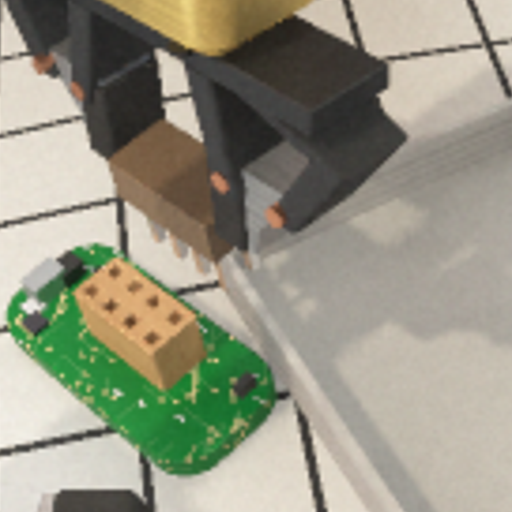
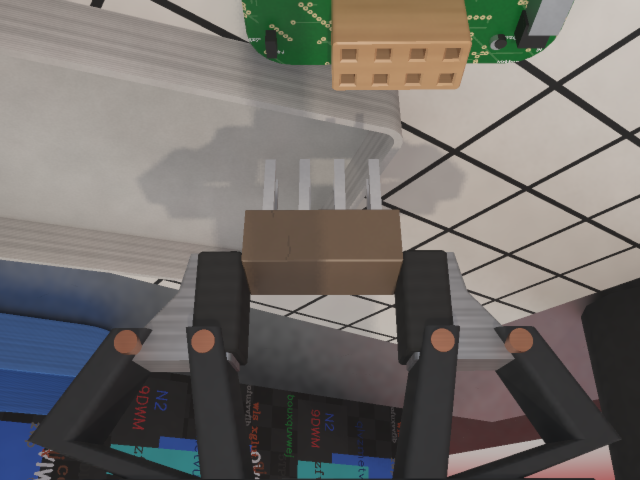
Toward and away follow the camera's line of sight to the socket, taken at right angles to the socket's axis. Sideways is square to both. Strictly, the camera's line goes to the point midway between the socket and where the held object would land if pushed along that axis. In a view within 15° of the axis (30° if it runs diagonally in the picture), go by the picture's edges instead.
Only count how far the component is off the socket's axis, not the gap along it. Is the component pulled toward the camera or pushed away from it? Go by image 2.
pushed
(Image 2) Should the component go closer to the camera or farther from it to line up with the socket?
Closer
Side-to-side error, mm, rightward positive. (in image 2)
-19 mm
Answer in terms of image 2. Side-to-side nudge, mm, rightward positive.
19 mm
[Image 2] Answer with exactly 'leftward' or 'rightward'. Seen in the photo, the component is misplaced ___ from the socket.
leftward
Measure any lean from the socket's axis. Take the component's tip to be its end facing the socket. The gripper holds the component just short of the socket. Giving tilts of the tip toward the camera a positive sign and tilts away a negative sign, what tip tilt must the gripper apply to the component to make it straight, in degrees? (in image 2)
+2°
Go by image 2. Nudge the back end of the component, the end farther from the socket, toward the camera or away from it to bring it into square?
Away from it
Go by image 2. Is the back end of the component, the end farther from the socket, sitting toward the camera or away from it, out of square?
Toward the camera
